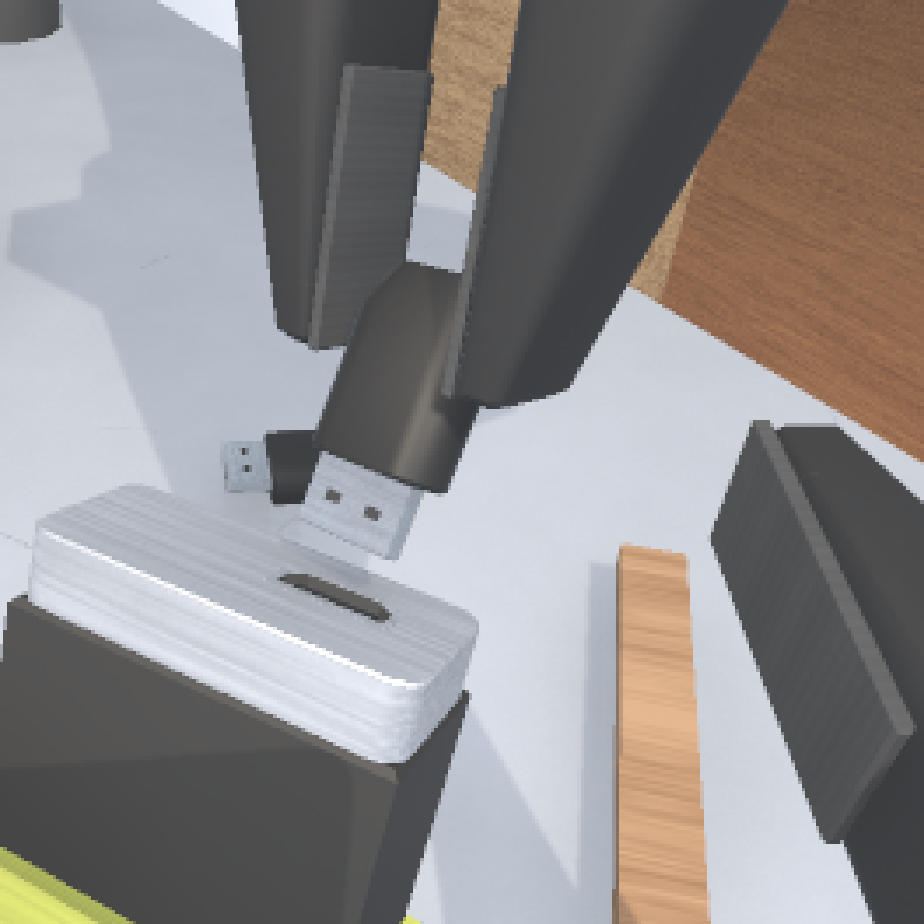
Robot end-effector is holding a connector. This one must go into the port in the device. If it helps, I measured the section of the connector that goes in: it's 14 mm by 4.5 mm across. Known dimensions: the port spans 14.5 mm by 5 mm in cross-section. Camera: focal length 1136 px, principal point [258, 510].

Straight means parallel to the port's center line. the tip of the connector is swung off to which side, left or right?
left
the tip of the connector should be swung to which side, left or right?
right
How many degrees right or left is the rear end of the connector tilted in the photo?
7° right.
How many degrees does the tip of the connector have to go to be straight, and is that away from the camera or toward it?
15°, away from the camera
